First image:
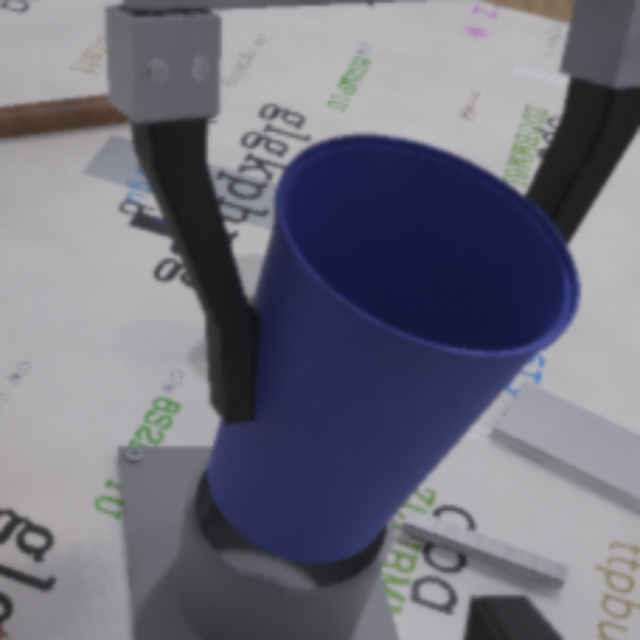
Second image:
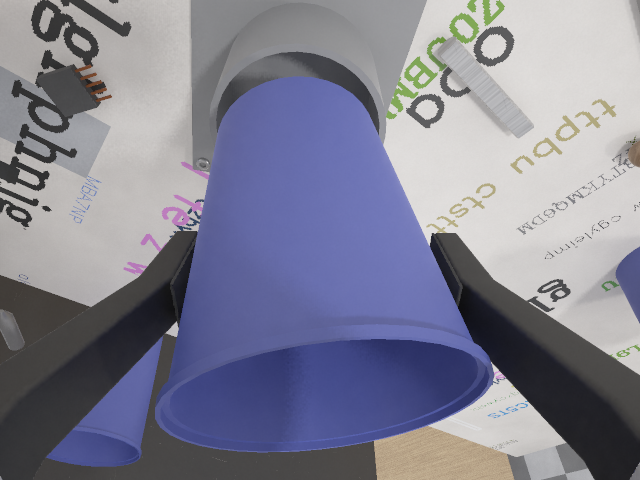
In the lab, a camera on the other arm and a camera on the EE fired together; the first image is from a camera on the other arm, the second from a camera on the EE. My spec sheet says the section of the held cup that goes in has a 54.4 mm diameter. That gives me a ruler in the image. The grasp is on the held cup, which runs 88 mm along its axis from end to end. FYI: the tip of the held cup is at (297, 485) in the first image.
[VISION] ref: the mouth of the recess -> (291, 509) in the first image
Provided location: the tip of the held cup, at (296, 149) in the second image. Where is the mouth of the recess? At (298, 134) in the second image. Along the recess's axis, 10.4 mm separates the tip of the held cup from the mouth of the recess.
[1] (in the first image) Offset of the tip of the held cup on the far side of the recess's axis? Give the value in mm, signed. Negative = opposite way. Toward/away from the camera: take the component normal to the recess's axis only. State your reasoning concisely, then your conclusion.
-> The first image: tip at (297, 485), recess at (291, 509)
The second image: tip at (296, 149), recess at (298, 134)
Let g be the gap along the axis, d the offset away from the first image's camera, and s the offset to the right in the first image
s ≈ -0.2 mm
In the first image it looks 7.2 mm out along the axis: 0.67 g + 0.74 d = 7.2
In the second image it looks 5.1 mm out along the axis: 0.52 g - 0.75 d + 0.4 s = 5.1
Solving: g = 10.4 mm, d = 0.3 mm
Final answer: 0.3
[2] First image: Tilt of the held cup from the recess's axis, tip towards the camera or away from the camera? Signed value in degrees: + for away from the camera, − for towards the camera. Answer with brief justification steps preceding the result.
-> If it were straight, the held cup would be seen about 44° from end-on
It's seen about 43° from end-on
Its rear end leans 44 - 43 = 1° towards the camera, so its tip points away from the camera
Final answer: 1
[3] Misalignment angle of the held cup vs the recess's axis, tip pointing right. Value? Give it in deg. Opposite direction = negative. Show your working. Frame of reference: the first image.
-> Tip at (297, 485)
50 mm back along its center line: (363, 363)
If it were straight, that would be at (336, 351)
The difference has a component of 29.1 px right
At about 4.01 px/mm, that's 29.1 / 4.01 = 7.3 mm
Its rear end leans asin(7.3 / 50) = 8° that way, so its tip points left
Final answer: -8
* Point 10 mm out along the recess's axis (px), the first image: (297, 487)
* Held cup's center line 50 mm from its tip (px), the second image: (310, 266)
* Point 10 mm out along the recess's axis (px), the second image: (297, 149)
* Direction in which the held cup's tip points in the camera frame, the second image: [-0.11, -0.78, 0.62]
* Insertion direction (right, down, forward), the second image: [0.00, -0.72, 0.70]
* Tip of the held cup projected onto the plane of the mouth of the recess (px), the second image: (298, 133)
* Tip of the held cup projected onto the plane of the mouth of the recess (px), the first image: (290, 508)
